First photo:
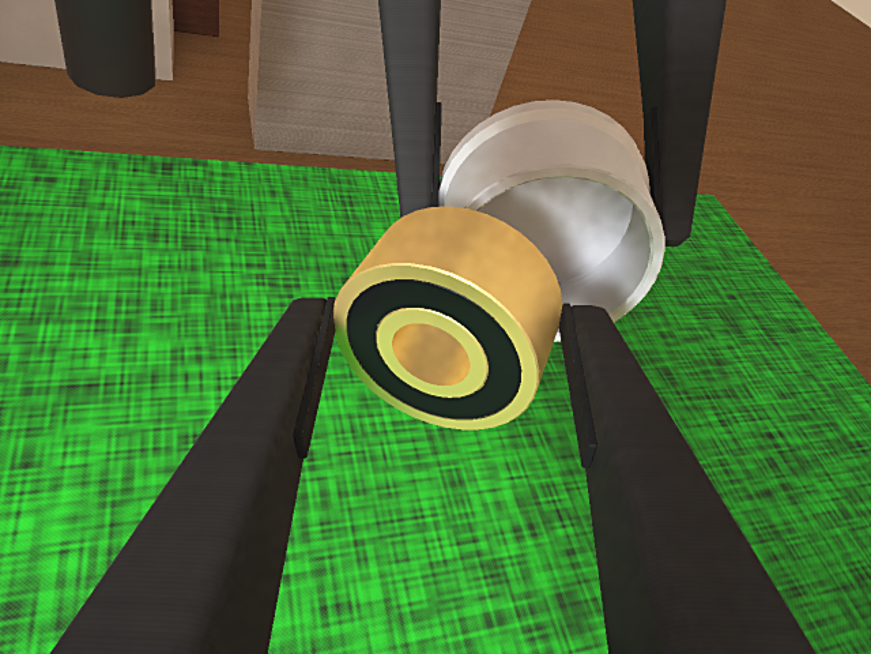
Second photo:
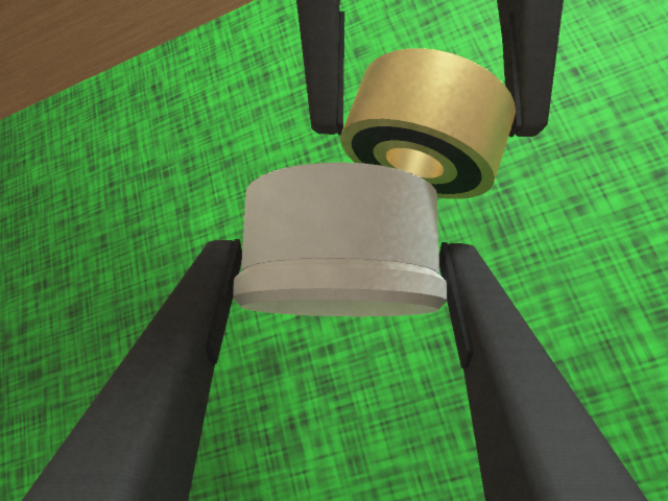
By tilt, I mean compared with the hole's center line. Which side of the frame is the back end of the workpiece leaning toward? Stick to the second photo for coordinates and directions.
Right

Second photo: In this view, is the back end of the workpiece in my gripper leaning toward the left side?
No

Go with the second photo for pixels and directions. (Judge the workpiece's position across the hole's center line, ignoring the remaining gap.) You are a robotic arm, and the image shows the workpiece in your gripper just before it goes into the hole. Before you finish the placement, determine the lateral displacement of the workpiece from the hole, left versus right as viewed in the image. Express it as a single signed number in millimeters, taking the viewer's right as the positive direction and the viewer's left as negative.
+18 mm

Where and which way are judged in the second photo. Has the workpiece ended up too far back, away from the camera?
Yes

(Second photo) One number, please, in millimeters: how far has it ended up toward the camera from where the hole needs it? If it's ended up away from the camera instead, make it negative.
-2 mm

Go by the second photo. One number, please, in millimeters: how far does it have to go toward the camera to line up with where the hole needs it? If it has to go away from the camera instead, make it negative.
+2 mm
